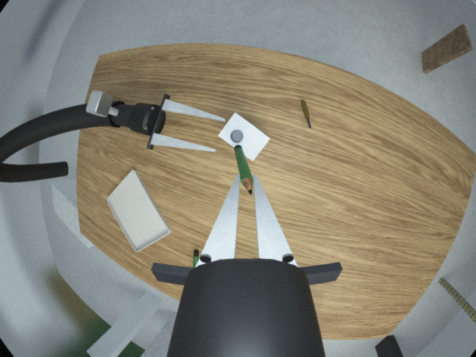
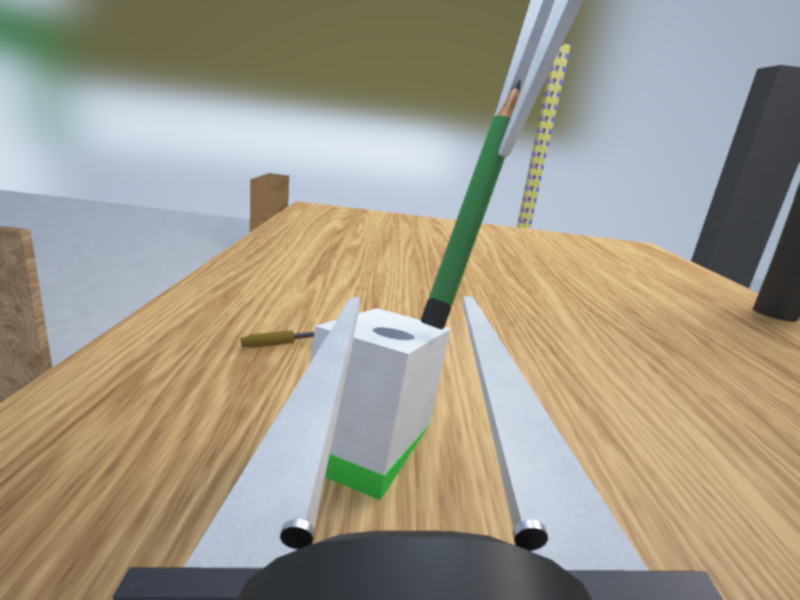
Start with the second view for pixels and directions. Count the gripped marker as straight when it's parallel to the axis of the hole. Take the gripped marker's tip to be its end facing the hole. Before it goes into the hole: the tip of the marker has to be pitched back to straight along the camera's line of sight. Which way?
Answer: Away from the lens
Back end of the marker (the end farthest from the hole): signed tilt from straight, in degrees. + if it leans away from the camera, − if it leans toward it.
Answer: 13°
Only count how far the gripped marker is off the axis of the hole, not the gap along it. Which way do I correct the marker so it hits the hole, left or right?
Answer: left
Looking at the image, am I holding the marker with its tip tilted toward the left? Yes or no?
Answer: Yes
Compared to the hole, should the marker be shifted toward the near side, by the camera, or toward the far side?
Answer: Toward the near side, 8.0 mm.
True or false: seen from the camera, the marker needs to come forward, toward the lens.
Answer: True
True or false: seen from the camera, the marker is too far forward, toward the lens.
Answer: False
